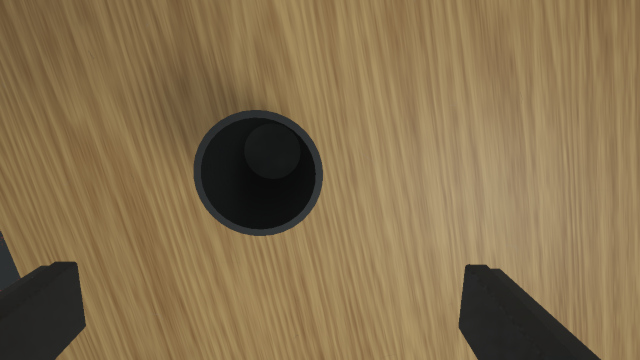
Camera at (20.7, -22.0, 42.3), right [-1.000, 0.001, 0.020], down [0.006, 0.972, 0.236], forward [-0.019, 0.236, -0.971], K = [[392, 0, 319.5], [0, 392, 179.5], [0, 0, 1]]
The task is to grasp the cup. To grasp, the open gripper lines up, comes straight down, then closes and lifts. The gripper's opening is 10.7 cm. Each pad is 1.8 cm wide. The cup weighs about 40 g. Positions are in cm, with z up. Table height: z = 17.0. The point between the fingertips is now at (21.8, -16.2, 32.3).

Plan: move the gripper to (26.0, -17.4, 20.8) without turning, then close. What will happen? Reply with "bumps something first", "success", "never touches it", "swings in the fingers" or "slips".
bumps something first

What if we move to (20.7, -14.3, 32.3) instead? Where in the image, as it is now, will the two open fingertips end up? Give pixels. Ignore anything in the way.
(128, 353) and (490, 353)
